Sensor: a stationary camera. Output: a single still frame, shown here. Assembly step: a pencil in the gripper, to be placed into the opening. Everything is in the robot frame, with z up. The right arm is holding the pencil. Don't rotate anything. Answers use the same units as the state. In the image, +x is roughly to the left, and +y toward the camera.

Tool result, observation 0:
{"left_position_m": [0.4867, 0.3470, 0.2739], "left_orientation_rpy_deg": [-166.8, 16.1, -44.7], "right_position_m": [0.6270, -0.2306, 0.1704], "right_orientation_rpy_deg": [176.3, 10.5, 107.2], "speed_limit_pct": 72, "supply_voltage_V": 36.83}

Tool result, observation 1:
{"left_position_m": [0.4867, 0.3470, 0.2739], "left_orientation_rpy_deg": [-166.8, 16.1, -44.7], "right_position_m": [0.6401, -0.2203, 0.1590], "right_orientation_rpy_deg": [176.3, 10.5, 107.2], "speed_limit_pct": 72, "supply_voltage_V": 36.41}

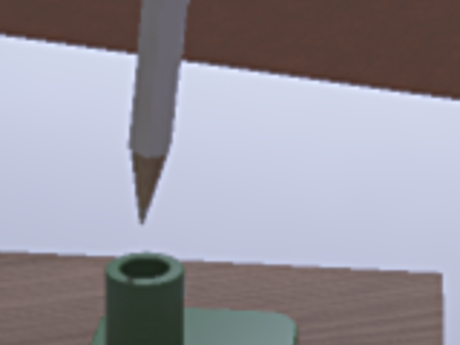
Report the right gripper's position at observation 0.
[0.6270, -0.2306, 0.1704]
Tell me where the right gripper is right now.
[0.6401, -0.2203, 0.1590]
